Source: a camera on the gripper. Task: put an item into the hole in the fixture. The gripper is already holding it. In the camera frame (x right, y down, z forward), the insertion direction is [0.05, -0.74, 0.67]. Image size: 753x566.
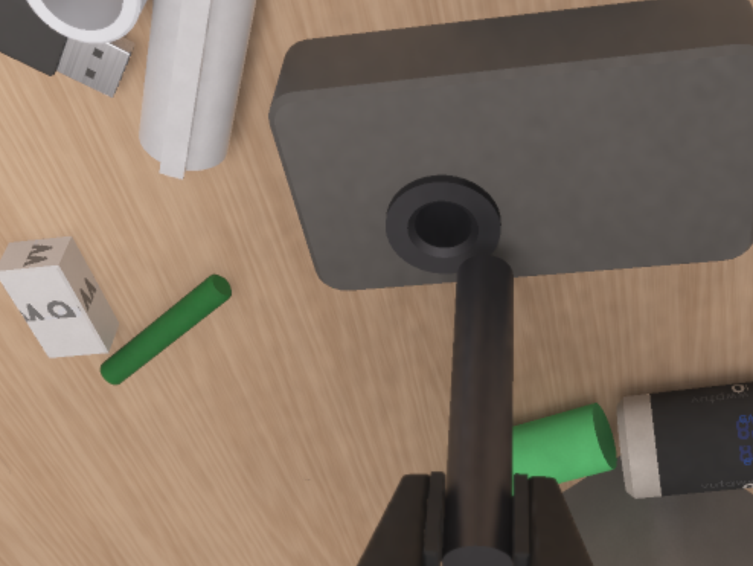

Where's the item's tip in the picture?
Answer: [484, 276]
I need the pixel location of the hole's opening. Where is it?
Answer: [443, 229]
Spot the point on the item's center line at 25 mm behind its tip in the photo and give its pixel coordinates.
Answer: [482, 365]
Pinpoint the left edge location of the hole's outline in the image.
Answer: [414, 228]
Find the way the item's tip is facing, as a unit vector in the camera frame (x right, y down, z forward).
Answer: [0.04, -0.77, 0.64]
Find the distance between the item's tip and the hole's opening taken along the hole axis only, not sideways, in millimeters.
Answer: 7
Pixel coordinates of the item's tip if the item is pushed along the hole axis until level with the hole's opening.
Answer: [485, 254]
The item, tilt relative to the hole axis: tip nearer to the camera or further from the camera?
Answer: Nearer
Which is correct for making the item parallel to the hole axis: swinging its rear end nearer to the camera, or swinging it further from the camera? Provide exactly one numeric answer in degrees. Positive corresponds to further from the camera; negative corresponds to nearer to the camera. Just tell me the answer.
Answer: -2
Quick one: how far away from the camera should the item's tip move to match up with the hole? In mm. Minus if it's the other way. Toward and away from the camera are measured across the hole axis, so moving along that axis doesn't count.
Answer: -6
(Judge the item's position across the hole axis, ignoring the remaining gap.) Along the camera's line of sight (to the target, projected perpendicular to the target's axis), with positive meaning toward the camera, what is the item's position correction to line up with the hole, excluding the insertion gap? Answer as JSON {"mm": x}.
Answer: {"mm": 6}
